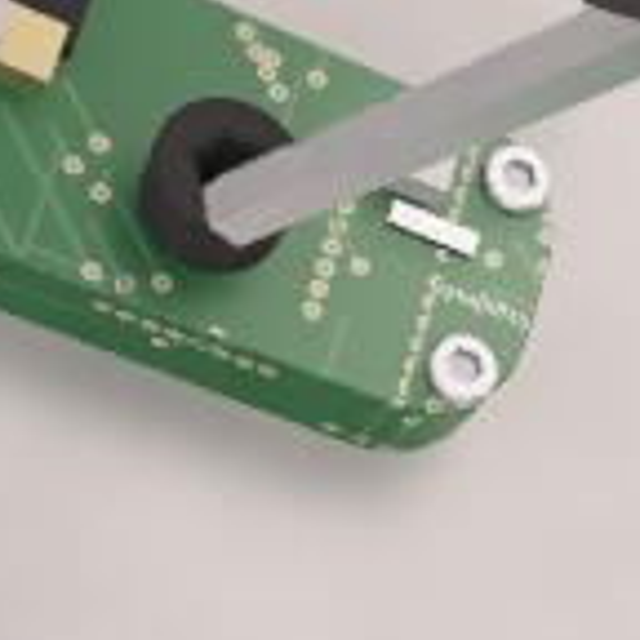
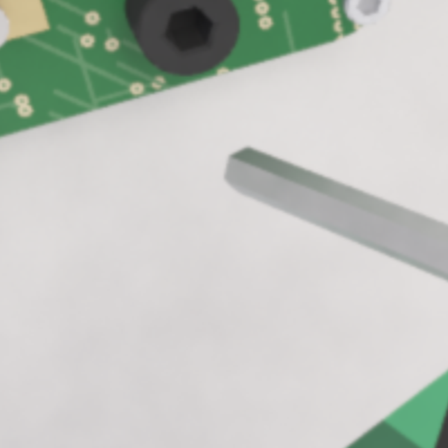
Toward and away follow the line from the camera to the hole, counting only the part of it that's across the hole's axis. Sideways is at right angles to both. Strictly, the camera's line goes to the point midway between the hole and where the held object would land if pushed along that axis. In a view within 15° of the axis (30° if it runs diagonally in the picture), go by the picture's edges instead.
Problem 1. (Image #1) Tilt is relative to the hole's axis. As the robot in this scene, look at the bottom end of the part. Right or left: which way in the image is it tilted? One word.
left
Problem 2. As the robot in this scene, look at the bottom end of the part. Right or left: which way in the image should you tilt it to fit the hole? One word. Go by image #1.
right
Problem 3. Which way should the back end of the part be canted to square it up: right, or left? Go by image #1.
It should be canted left.
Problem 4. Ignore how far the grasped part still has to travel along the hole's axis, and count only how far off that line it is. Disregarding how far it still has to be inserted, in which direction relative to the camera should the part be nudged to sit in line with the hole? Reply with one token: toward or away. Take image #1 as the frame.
away
